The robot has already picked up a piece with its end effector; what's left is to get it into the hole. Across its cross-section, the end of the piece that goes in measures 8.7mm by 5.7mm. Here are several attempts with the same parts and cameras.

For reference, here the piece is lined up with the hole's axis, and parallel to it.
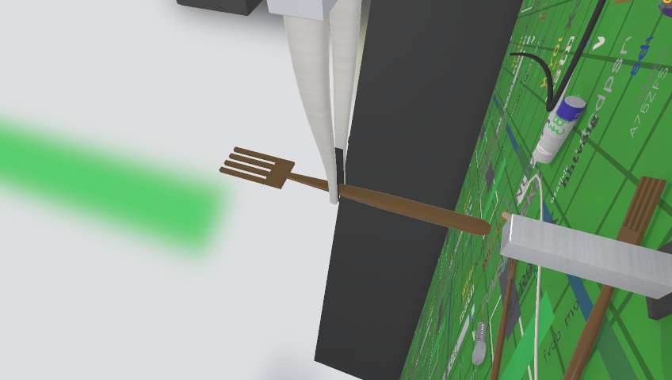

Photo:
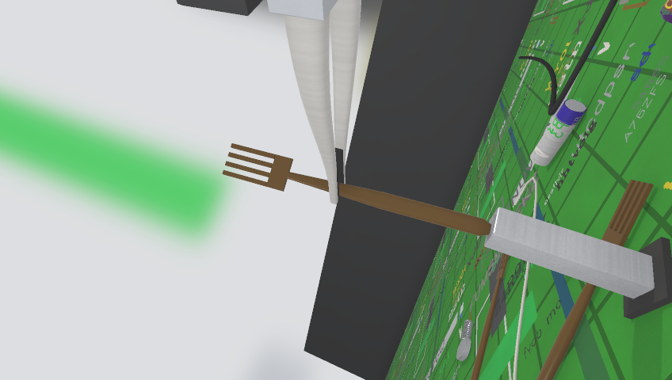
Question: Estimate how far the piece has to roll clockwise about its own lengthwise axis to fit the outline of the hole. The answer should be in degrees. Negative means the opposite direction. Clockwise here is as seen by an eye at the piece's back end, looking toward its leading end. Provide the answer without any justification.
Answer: -29.8
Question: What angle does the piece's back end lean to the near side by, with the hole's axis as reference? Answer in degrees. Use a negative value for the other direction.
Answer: 0.1
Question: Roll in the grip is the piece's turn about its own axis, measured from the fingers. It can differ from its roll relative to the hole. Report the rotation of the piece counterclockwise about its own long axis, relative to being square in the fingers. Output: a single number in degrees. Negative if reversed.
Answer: -29.8
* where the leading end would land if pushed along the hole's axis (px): (490, 229)

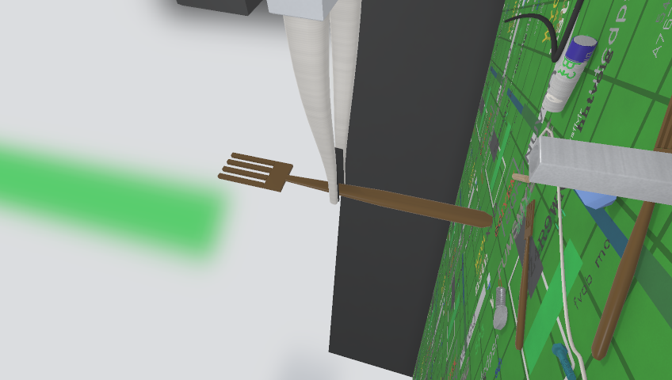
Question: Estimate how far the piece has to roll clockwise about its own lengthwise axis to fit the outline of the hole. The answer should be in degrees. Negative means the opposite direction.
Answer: 1.7
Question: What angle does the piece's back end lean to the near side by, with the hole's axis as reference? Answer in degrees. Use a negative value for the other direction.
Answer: 0.2
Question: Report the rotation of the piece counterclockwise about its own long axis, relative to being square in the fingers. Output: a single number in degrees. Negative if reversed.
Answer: 0.0
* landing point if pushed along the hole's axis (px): (512, 225)

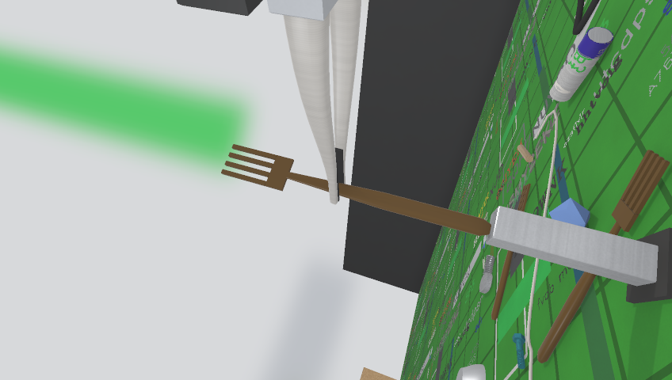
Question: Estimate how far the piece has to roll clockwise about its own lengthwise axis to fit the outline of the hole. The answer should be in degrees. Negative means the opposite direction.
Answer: -4.0
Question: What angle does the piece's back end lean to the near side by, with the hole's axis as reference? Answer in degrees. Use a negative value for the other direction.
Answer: 0.0
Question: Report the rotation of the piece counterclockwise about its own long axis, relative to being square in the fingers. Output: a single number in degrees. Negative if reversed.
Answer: -19.3
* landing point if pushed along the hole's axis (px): (490, 229)

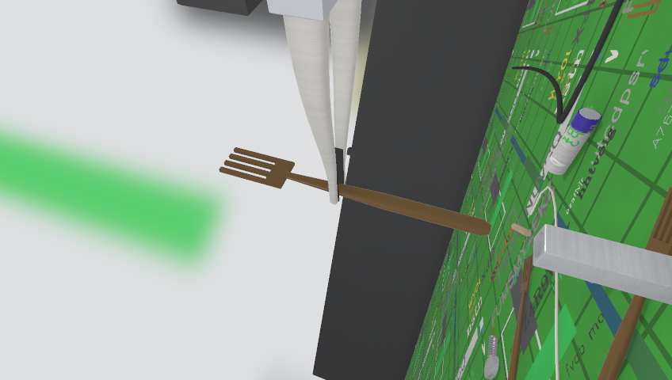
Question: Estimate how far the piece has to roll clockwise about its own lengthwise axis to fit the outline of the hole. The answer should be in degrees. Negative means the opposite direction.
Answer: 0.0
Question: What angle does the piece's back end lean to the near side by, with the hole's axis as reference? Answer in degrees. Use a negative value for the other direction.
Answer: 0.0
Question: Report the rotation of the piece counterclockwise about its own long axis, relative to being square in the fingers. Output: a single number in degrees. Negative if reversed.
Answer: 1.9
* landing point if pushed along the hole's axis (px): (539, 243)
